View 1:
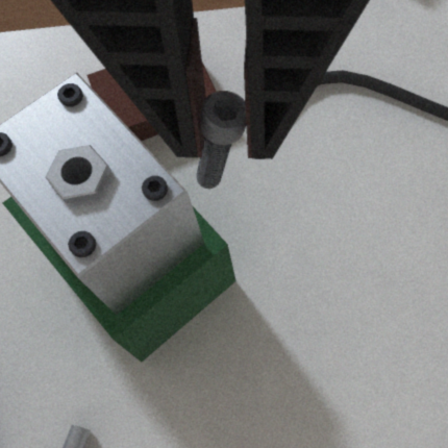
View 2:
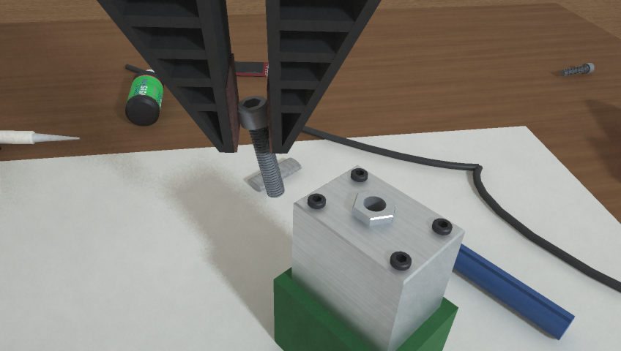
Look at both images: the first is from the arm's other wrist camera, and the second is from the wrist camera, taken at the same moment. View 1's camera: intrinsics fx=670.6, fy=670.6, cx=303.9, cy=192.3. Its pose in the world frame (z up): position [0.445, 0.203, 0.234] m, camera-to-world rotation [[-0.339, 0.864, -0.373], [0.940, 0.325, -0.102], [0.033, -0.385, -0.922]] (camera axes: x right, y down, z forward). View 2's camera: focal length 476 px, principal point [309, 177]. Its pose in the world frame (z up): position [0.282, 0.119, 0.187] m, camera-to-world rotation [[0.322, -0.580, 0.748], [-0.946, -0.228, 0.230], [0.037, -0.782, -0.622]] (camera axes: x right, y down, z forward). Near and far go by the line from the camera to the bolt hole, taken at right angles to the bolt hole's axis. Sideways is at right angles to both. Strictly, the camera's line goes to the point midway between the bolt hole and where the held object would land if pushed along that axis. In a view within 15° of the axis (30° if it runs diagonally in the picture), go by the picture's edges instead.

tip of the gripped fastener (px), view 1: [208, 177]
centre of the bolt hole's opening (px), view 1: [76, 170]
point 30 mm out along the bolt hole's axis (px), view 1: [34, 108]
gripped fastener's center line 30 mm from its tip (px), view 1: [223, 118]
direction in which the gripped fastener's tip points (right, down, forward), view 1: [-0.23, 0.38, 0.90]
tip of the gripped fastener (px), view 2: [276, 192]
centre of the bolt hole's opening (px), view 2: [374, 203]
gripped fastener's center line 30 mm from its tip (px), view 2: [254, 113]
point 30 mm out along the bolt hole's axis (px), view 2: [387, 125]
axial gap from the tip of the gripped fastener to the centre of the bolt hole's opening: 2.2 mm
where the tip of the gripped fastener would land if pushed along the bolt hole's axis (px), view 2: [276, 197]
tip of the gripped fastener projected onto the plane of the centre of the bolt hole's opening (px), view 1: [209, 181]
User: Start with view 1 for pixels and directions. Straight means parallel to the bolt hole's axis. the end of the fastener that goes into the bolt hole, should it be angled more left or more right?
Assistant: right
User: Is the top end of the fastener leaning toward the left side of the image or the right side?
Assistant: Right side
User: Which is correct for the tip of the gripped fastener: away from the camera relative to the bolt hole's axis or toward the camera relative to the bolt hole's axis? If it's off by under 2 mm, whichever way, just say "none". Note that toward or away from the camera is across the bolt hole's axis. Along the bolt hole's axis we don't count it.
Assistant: toward
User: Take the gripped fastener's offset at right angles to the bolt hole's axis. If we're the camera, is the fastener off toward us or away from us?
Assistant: toward us
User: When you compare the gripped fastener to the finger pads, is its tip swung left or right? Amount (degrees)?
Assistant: left, 11°
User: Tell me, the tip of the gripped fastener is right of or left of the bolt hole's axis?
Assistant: right
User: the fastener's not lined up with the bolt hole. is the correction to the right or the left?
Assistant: to the left
